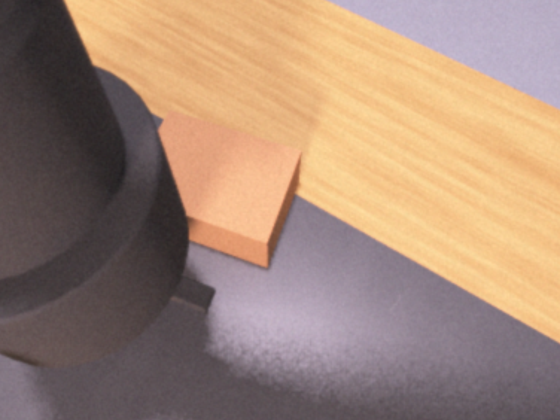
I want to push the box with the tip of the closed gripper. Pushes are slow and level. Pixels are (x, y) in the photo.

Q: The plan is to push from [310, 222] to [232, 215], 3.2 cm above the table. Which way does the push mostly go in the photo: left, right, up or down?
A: left

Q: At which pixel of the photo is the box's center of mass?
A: [217, 187]

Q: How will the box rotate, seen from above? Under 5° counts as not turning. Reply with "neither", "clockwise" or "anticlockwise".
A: clockwise
